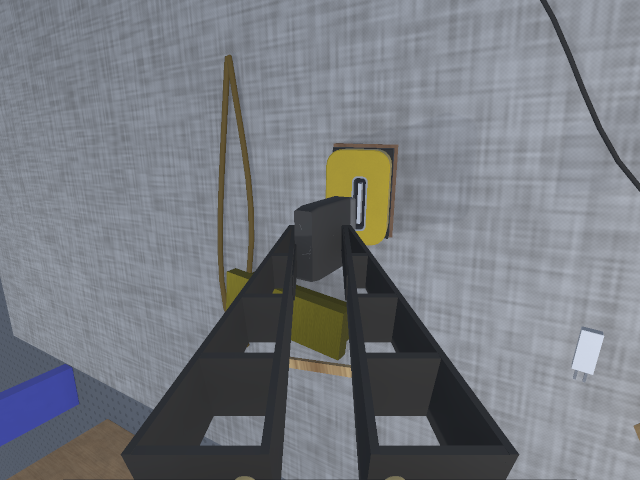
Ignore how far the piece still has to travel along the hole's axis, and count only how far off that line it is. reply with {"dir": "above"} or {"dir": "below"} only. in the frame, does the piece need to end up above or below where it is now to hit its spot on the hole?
{"dir": "above"}
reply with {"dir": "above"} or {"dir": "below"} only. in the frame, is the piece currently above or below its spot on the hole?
{"dir": "below"}
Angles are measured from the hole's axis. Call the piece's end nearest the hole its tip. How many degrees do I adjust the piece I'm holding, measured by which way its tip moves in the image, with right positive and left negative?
-19°
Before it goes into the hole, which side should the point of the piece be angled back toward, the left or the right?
It should be angled back toward the left.
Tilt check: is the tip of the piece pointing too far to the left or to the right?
right
